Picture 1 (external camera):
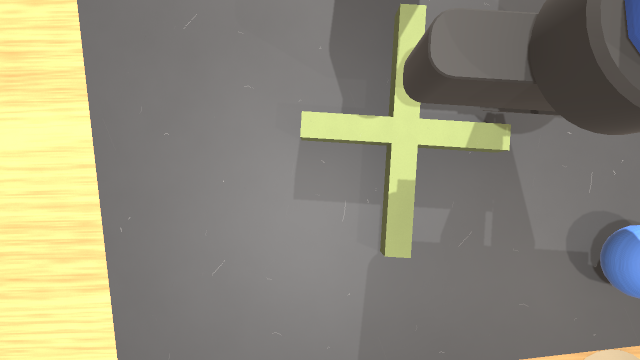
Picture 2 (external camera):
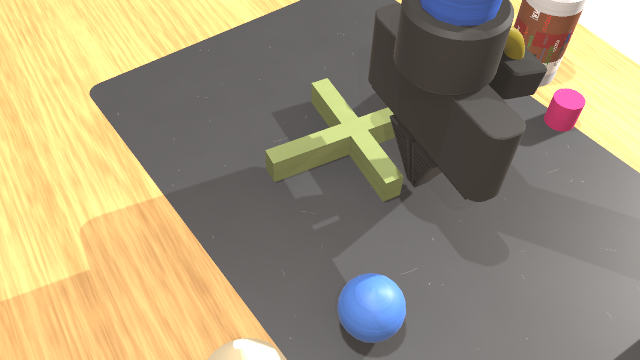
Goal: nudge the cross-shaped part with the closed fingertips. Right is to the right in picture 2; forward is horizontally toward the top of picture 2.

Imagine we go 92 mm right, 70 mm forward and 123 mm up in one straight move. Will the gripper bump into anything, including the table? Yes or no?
No
